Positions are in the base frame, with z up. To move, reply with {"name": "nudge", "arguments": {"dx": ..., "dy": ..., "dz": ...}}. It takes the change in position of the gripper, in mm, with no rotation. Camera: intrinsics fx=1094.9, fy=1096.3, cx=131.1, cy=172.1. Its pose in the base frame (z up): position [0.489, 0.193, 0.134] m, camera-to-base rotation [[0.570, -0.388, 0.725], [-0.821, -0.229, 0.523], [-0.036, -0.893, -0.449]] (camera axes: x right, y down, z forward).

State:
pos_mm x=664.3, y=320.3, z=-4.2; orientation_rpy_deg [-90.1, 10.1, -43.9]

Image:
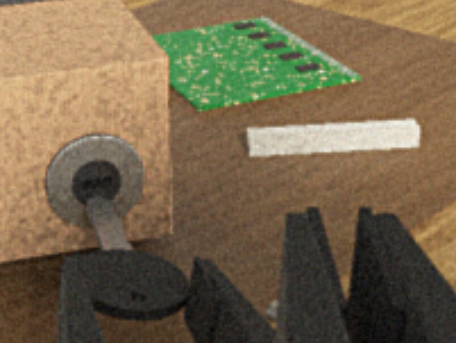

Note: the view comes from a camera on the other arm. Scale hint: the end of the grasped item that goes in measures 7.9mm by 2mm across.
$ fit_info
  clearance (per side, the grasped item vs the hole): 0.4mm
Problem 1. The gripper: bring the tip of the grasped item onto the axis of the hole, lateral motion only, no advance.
{"name": "nudge", "arguments": {"dx": -0.2, "dy": 0.2, "dz": 4.9}}
